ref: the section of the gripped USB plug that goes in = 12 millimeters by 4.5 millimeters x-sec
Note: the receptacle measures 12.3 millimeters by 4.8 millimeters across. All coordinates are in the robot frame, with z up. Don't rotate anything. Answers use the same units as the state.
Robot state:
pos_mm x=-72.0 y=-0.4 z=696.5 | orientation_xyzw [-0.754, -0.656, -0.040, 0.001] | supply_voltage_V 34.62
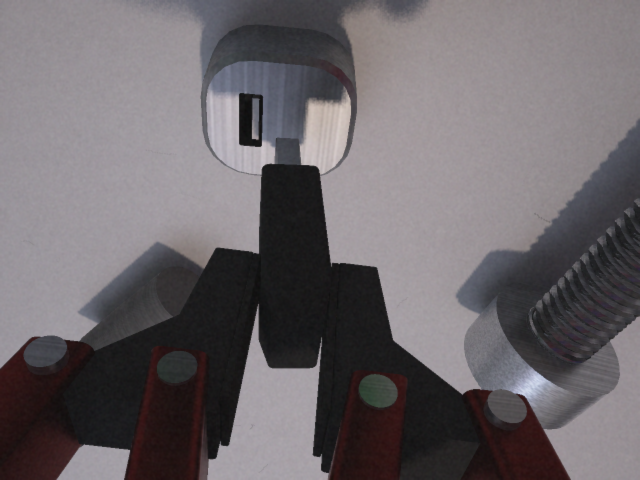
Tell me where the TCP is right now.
x=-72.0 y=-0.4 z=696.5
